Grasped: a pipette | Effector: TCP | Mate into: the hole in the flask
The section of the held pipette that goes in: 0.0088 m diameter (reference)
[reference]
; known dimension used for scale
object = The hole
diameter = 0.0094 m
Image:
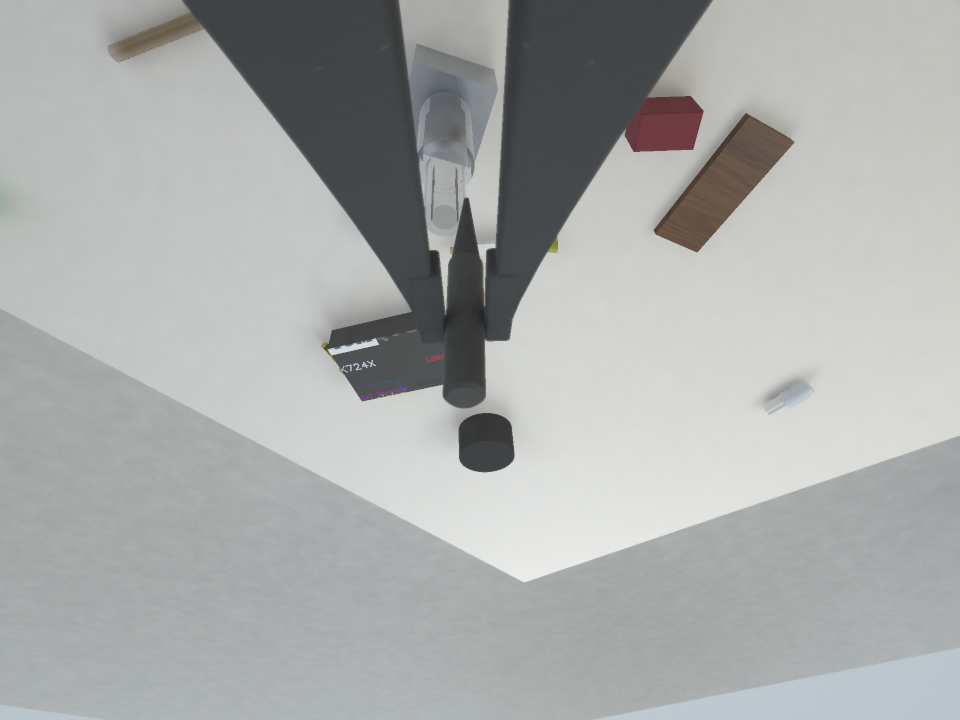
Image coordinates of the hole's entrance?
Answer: [444, 217]

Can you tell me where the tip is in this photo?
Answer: [466, 199]

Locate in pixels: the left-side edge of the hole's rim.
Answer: [430, 217]

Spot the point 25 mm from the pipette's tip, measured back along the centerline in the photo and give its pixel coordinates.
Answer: [465, 247]

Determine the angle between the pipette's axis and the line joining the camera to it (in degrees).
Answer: 33

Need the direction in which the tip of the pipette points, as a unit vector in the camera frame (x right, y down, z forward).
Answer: [-0.01, -0.76, 0.65]

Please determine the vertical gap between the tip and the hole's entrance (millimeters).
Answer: 1

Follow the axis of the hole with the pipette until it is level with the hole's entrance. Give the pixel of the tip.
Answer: [466, 197]

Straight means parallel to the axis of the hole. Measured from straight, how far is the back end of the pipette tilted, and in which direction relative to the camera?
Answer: 4°, away from the camera

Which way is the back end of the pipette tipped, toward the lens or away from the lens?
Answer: Away from the lens

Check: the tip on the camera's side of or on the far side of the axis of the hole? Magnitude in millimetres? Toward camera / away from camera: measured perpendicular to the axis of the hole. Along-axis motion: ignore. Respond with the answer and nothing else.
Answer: 7 mm to the camera's side

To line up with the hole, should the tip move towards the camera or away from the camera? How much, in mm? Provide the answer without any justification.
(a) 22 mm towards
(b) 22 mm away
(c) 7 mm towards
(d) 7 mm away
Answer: d

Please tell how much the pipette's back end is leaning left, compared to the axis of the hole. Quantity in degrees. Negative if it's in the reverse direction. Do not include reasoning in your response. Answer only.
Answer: 2

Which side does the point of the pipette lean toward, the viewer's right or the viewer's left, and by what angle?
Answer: The viewer's right, 2°

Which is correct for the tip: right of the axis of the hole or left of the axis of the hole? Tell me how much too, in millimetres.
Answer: 7 mm right

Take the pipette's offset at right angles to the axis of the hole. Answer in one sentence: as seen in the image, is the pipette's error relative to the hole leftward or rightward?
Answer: Its error is rightward.
